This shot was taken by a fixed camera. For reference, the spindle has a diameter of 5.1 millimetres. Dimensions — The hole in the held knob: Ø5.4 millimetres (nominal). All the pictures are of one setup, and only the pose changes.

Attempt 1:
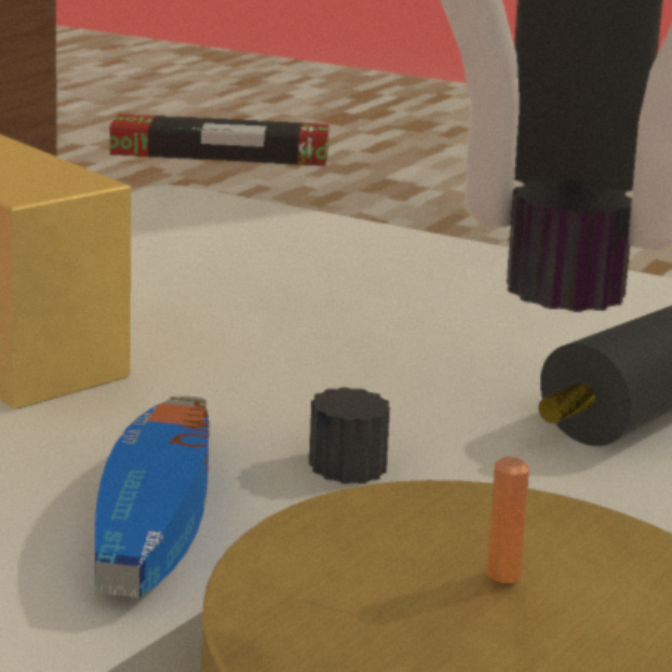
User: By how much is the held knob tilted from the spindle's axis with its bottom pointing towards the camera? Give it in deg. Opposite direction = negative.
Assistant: 0
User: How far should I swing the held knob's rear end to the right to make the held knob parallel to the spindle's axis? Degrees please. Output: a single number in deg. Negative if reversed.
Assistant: 0
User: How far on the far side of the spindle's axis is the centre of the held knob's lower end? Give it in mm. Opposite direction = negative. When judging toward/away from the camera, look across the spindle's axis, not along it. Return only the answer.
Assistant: 3.9
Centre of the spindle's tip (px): (512, 461)

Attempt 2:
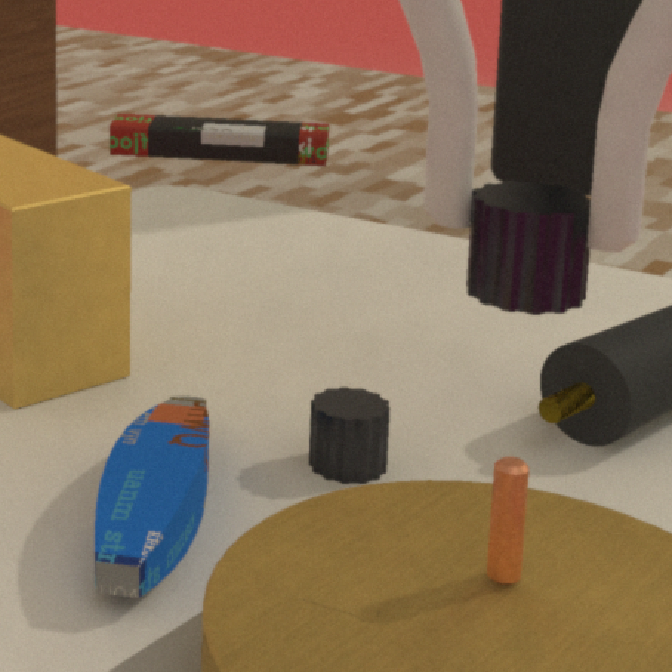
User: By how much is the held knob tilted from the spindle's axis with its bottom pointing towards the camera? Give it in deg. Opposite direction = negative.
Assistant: 0
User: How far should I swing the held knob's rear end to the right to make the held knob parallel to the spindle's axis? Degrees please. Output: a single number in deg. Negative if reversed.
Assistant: 0
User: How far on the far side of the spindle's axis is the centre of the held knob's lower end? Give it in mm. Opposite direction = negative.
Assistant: 0.0
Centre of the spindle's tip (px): (512, 461)

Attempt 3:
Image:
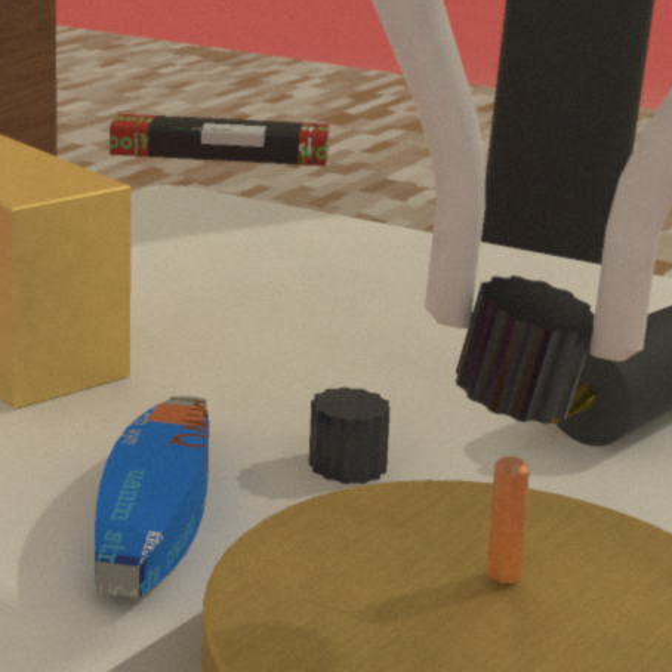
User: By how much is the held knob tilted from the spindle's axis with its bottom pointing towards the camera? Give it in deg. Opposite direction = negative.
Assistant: -3
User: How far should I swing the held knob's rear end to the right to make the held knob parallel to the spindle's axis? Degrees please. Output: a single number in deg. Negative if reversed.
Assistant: -11
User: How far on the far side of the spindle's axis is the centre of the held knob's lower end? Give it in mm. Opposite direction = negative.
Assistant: -3.0
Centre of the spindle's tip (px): (512, 461)

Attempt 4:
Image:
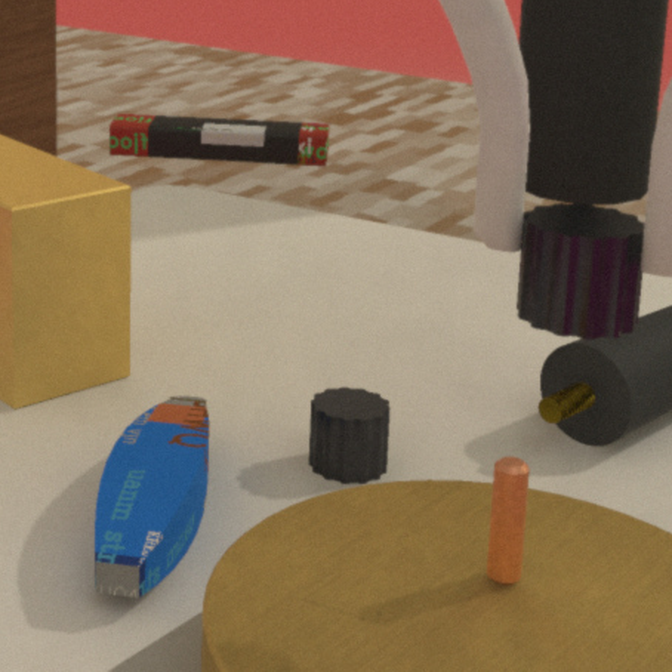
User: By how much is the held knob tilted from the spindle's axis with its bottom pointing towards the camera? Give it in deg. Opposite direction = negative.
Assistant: 0
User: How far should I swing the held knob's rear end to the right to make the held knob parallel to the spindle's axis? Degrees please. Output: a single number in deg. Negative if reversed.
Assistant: 0
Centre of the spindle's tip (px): (512, 461)

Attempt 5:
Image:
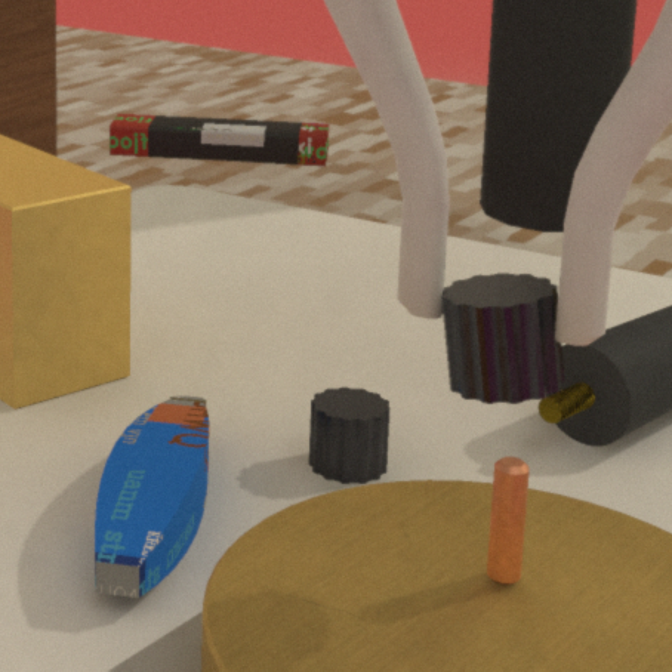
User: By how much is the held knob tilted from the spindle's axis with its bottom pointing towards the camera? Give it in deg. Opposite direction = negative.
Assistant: 2
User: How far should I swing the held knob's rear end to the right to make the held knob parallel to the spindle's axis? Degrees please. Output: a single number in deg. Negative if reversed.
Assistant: 8
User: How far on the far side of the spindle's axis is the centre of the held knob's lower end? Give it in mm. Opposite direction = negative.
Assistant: 3.5
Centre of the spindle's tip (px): (512, 461)

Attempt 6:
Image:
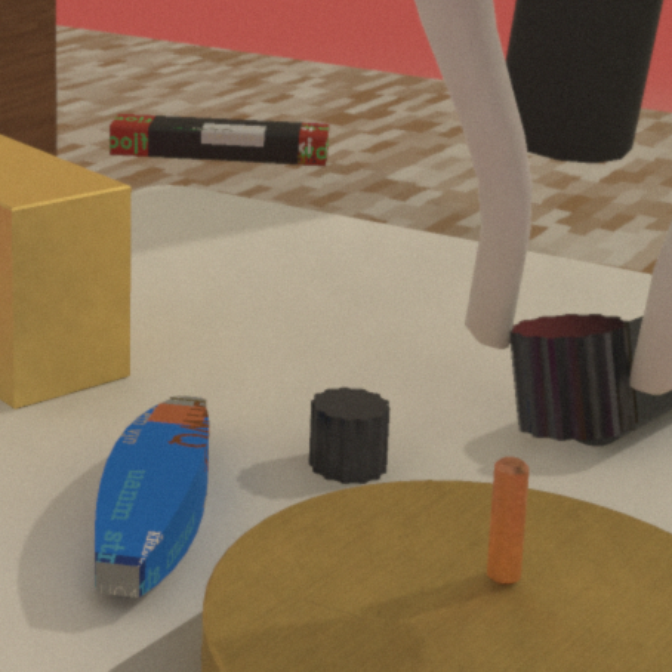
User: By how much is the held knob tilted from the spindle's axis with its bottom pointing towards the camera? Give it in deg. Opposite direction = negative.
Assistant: 9
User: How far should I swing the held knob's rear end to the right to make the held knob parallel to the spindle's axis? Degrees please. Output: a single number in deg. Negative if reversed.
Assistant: 10
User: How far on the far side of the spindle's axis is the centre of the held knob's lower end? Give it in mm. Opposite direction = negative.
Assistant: -1.6
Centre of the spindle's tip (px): (512, 461)
